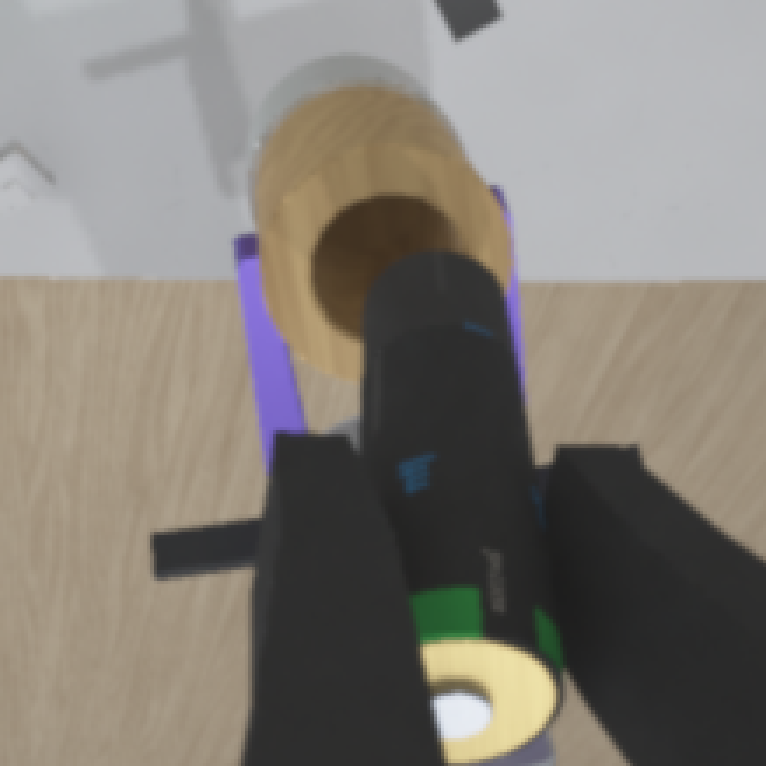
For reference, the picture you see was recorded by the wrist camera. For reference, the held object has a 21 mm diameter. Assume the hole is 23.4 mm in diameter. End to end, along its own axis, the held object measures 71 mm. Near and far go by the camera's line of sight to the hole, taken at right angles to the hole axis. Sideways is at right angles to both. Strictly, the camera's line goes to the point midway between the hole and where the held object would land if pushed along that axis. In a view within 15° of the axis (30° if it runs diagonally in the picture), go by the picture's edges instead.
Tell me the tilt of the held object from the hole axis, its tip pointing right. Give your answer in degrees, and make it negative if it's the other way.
8.9
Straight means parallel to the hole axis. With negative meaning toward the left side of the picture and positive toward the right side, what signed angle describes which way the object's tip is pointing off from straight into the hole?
+8.9°
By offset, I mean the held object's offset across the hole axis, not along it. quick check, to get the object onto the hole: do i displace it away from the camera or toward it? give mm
toward the camera, 5 mm
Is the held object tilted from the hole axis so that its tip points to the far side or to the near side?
near side
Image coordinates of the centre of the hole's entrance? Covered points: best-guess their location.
[388, 270]
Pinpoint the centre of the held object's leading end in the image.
[435, 313]
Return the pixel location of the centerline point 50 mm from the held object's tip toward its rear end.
[450, 559]
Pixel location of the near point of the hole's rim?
[361, 201]
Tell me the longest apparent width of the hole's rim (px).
156 px
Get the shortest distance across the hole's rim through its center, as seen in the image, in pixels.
144 px
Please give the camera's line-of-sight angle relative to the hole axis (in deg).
22.6 degrees
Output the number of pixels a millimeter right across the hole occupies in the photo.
6.7
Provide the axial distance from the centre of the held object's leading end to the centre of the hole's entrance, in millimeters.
8 mm
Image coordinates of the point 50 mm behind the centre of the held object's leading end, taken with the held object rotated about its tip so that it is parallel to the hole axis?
[509, 505]
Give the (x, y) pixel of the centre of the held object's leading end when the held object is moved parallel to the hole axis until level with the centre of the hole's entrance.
[426, 290]
